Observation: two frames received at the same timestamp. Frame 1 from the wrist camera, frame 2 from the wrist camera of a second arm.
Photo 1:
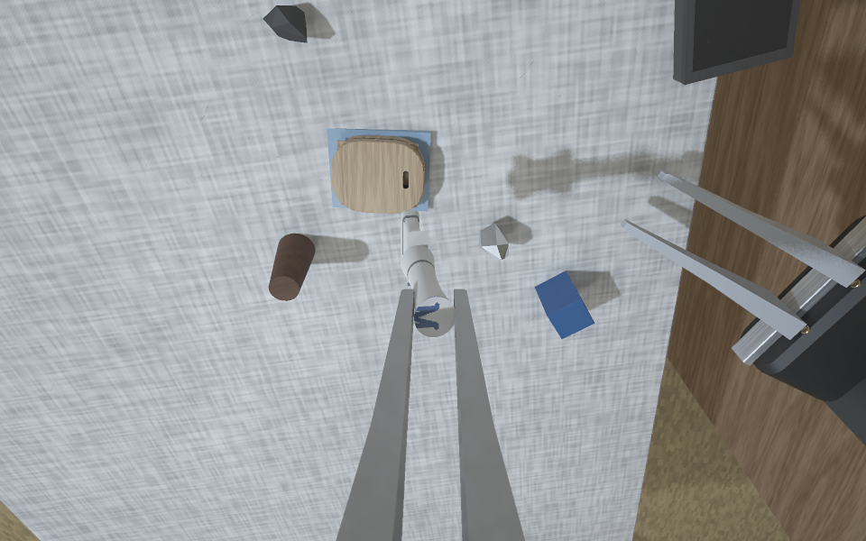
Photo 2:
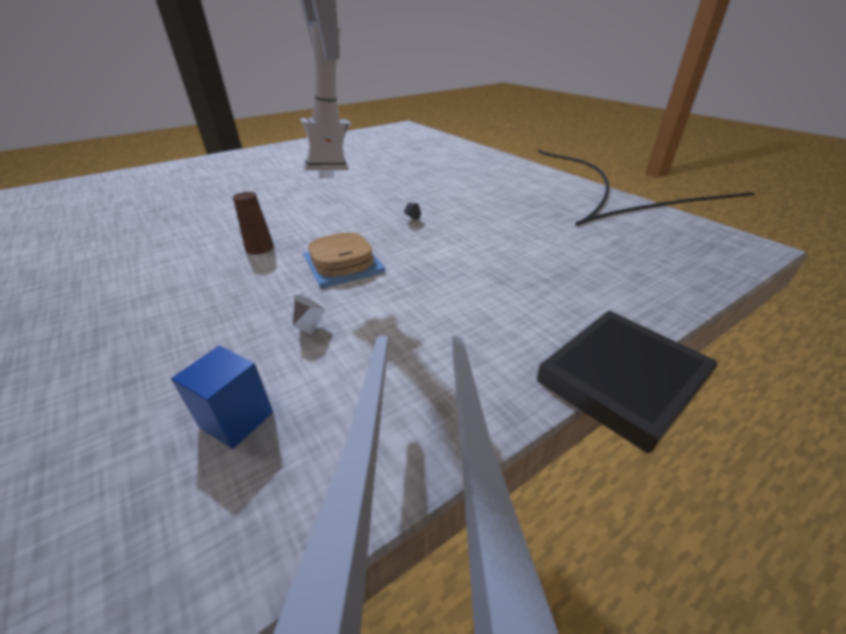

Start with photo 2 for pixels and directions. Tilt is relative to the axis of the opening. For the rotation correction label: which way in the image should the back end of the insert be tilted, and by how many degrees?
Left, 10°
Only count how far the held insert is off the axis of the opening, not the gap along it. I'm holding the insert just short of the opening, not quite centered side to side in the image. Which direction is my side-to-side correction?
Rightward.
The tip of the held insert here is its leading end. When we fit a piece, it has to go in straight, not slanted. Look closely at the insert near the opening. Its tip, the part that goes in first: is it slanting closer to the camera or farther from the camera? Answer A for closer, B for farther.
B
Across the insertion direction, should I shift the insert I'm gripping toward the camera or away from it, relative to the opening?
I should shift it away from the camera.
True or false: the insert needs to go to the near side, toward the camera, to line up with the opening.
False
